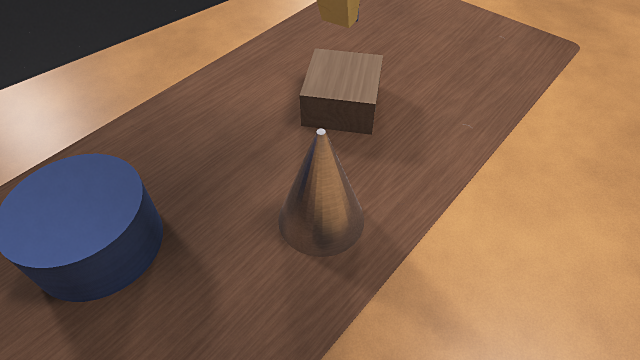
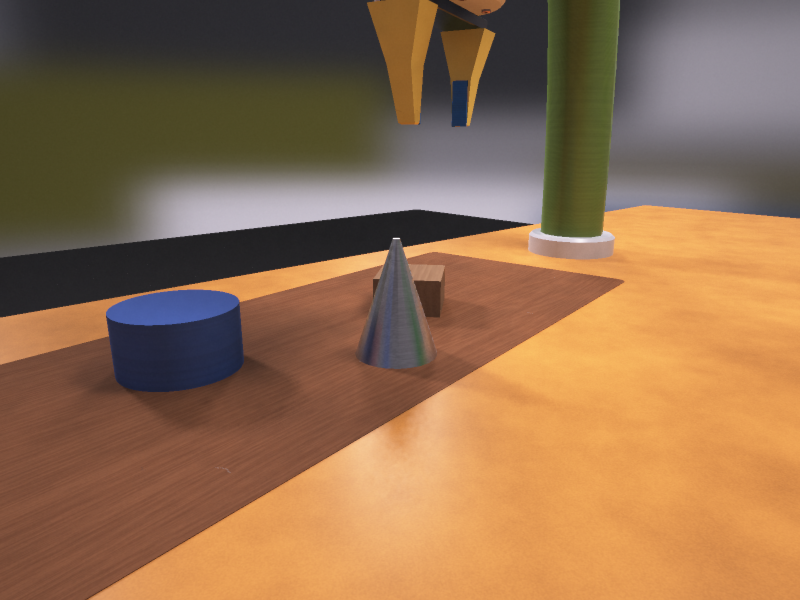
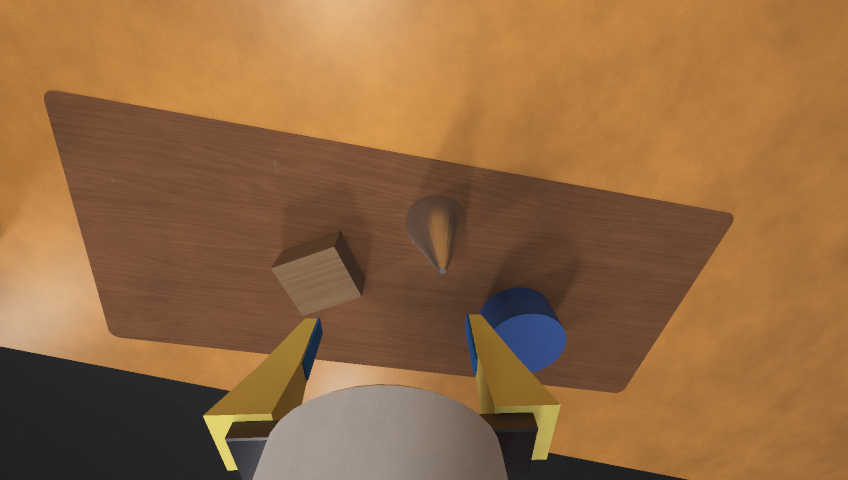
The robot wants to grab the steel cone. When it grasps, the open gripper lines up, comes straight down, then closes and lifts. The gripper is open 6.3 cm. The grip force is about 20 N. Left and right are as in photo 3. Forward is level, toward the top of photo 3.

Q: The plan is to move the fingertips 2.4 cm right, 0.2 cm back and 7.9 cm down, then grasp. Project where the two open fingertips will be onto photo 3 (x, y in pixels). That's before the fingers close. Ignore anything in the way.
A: (387, 242) and (486, 240)

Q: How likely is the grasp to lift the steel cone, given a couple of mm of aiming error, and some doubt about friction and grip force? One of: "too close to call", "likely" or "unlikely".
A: unlikely
